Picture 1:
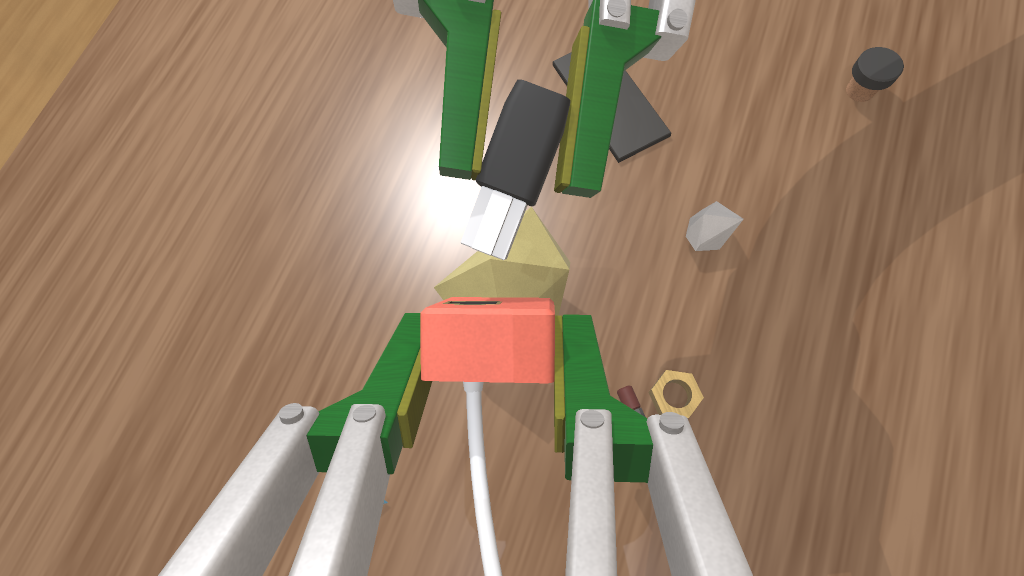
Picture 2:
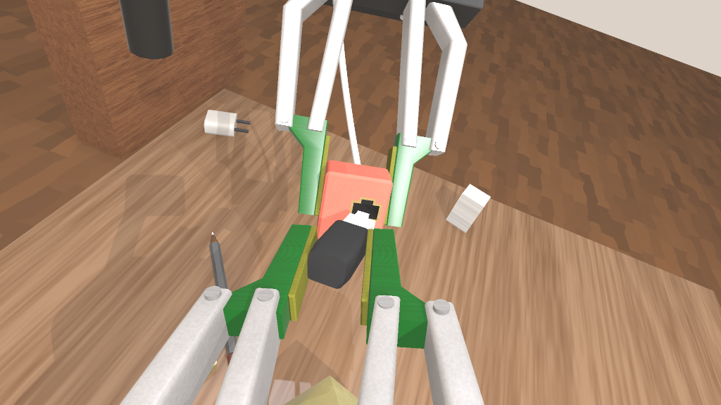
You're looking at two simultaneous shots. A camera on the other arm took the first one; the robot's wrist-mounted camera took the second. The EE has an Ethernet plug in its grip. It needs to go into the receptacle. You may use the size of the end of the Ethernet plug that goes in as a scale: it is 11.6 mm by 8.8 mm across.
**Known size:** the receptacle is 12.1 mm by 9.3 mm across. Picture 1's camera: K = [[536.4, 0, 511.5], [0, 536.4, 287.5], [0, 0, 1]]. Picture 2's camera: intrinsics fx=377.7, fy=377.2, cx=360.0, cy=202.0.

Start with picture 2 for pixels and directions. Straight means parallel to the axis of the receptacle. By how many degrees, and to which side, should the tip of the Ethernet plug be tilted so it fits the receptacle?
20° to the left
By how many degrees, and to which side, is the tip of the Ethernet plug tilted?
20° to the right
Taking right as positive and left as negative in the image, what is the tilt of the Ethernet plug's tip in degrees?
20°
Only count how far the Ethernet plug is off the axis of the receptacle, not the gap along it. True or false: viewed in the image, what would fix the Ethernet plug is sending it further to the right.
True
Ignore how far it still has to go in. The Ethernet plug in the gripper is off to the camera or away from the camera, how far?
To the camera, 1.0 mm.
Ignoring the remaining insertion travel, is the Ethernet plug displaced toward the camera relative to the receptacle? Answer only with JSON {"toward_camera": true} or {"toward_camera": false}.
{"toward_camera": true}
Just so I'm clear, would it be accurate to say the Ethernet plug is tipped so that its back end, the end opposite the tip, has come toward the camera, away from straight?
Yes
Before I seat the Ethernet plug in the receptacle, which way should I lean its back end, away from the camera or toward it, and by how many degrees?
Away from the camera, by 8 degrees.
